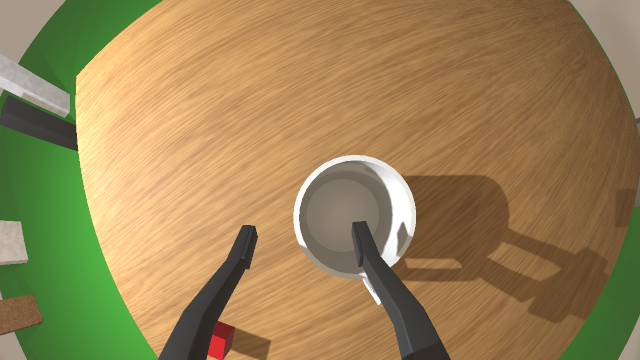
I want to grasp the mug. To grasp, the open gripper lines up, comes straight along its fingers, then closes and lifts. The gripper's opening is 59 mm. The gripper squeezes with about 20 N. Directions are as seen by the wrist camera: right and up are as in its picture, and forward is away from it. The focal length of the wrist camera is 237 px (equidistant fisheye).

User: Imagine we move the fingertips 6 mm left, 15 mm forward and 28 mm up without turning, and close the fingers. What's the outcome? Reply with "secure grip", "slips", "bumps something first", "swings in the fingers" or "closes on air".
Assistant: secure grip

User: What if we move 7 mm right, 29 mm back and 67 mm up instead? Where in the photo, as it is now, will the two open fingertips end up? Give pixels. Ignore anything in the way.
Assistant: (255, 110) and (372, 106)

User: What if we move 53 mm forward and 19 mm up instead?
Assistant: (272, 195) and (343, 192)

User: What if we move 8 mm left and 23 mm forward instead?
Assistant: (254, 224) and (336, 221)

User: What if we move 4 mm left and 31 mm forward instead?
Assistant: (262, 222) and (340, 219)

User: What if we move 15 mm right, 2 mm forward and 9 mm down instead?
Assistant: (281, 245) and (374, 241)

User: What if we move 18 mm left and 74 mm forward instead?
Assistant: (258, 214) and (321, 212)

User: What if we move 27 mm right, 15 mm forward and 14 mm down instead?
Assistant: (302, 247) and (386, 242)

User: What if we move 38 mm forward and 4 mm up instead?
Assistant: (269, 216) and (345, 213)
